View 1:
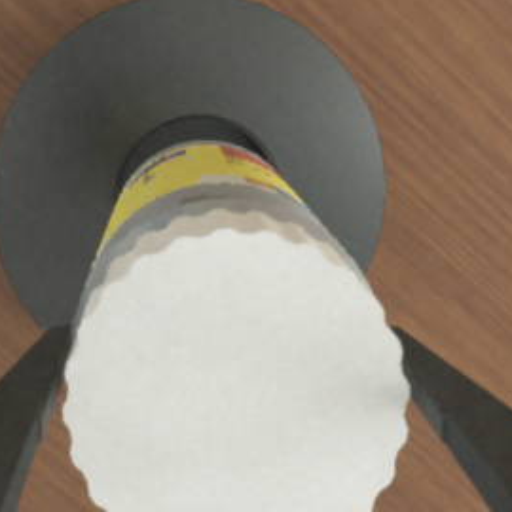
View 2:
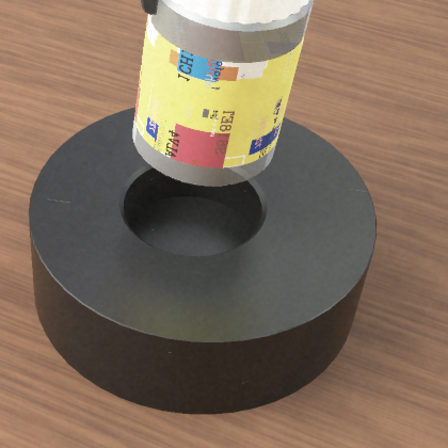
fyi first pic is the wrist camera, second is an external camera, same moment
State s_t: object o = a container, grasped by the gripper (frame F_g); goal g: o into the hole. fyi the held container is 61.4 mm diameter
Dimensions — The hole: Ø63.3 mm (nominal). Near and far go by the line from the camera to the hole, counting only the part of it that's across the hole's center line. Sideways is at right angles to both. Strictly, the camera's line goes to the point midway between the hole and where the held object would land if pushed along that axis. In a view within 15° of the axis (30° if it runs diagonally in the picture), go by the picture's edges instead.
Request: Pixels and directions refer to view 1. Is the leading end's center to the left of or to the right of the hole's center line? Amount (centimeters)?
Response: 0.3 cm left
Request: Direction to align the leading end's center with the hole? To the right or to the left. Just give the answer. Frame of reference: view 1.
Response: right
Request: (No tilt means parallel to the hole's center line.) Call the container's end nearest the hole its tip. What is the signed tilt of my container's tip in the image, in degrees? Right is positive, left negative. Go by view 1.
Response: 5°
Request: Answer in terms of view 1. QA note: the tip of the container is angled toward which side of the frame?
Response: Right
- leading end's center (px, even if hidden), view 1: [205, 231]
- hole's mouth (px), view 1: [199, 199]
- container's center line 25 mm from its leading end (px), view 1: [210, 259]
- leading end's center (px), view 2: [202, 142]
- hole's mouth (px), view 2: [192, 203]
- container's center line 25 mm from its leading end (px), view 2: [211, 95]
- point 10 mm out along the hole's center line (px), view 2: [194, 187]
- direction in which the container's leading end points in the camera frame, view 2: [-0.04, 0.66, 0.75]
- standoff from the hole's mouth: 3.4 cm
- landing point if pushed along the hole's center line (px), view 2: [196, 199]
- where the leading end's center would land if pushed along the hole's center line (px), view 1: [192, 205]
